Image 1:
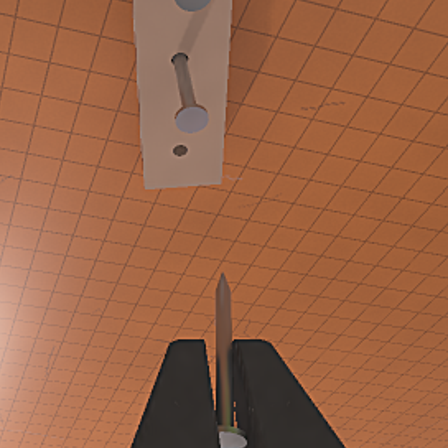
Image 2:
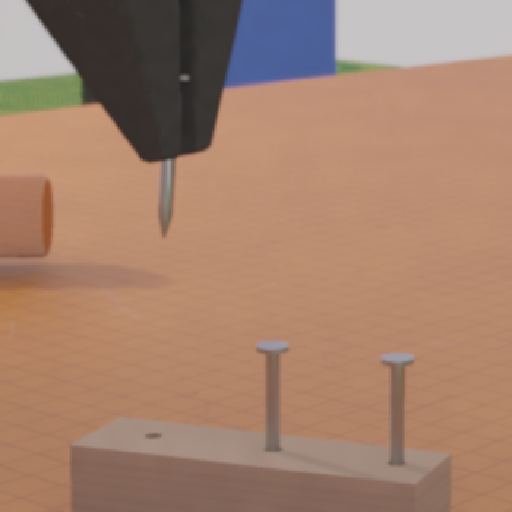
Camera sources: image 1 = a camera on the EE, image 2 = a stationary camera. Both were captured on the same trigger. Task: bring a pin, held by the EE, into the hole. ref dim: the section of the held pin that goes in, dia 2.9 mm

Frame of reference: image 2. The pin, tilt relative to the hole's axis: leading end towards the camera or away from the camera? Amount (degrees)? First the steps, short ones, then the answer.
Leading end at [163, 238]
10 mm back along its center line: [166, 188]
If it were straight, that would be at [163, 188]
The difference has a component of 1.1 px away from the camera
At about 0.9 px/mm, that's 1.1 / 0.9 = 1.2 mm
Its back end leans asin(1.2 / 10) = 7° that way, so its leading end points towards the camera
Final answer: Towards, 7°
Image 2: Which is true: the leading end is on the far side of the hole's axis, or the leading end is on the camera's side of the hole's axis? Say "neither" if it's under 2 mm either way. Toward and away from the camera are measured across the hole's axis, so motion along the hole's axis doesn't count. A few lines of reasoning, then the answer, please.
Image 2: leading end at [163, 238], hole at [153, 435]
Image 1: leading end at [222, 273], hole at [180, 150]
Let g be the gap along the axis, d the offset away from image 2's camera, and s the offset to the right in image 2
s ≈ 2.7 mm
In image 2 it looks 38.7 mm out along the axis: 0.95 g + 0.3 d = 38.7
In image 1 it looks 4.1 mm across the axis (right is positive): -0.93 d - 0.37 s = 4.1
Solving: g = 42.5 mm, d = -5.5 mm
Final answer: Camera's side
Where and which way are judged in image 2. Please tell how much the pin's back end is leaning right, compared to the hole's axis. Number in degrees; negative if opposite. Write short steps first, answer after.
Leading end at [163, 238]
10 mm back along its center line: [166, 188]
If it were straight, that would be at [163, 188]
The difference has a component of 3.6 px right
At about 5.2 px/mm, that's 3.6 / 5.2 = 0.7 mm
Its back end leans asin(0.7 / 10) = 4° that way, so its leading end points left
Final answer: 4
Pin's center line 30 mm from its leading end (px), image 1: [225, 425]
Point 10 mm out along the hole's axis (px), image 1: [184, 178]
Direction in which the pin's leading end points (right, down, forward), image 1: [0.14, -0.68, 0.72]
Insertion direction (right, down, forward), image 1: [0.00, -0.68, 0.73]
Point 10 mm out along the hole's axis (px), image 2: [152, 388]
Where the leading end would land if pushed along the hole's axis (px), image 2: [166, 443]
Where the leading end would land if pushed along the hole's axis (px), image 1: [194, 134]
